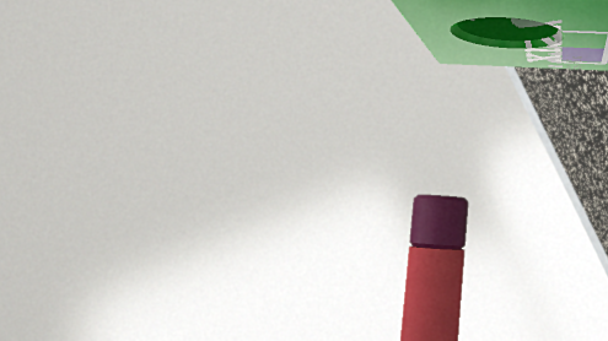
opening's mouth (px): (507, 34)
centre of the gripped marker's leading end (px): (441, 196)
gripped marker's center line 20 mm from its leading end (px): (434, 282)
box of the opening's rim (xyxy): [456, 19, 557, 46]
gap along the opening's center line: 27.7 mm
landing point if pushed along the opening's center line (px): (450, 86)
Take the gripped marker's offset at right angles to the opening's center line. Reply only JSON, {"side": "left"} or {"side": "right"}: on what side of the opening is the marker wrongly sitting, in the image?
{"side": "left"}
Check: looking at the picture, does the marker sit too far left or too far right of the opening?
Too far left
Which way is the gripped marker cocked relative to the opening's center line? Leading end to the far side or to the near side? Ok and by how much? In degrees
0°
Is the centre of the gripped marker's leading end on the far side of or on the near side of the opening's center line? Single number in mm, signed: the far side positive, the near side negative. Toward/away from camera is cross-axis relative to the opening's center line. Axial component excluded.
55.2
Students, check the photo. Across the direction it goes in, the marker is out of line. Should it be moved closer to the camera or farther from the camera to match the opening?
Closer
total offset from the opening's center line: 56.4 mm
